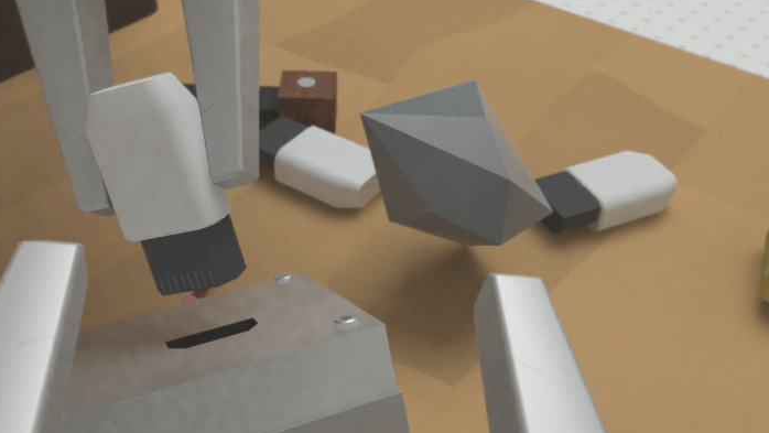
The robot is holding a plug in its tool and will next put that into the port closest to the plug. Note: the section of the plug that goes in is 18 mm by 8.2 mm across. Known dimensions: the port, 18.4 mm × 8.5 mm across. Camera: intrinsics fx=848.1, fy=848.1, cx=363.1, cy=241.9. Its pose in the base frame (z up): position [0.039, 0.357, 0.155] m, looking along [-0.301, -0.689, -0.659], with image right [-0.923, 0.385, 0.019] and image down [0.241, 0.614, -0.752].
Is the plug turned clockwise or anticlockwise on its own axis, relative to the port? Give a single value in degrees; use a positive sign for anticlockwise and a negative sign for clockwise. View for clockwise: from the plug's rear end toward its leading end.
-35

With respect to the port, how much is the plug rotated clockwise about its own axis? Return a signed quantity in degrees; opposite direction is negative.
+35

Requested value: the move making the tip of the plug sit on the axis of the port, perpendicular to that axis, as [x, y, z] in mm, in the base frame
[-0.2, 1.8, 1.1]

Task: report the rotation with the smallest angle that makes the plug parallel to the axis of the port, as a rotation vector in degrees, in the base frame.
[4, -5, -3]

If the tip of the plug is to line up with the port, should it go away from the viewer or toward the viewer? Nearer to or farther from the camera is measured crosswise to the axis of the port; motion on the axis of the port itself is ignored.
toward

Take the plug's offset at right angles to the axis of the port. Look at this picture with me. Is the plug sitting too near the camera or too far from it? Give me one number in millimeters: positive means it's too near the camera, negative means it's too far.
-2.1 mm

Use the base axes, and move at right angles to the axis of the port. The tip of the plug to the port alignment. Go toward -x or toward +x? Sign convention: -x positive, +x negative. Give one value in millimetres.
+0.2

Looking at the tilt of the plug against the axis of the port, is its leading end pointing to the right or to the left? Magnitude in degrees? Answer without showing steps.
5 degrees right

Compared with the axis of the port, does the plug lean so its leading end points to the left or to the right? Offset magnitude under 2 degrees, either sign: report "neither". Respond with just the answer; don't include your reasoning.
right

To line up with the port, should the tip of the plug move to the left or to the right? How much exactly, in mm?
0.4 mm right

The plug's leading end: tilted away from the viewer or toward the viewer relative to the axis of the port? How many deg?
4 degrees away

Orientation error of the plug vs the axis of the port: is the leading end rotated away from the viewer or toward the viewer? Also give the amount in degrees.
4 degrees away
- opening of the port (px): (213, 334)
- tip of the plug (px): (199, 283)
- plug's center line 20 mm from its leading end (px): (166, 189)
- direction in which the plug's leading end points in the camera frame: [0.25, 0.92, 0.30]
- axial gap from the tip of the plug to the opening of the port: 10.4 mm
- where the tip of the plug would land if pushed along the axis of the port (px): (210, 332)
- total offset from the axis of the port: 2.1 mm
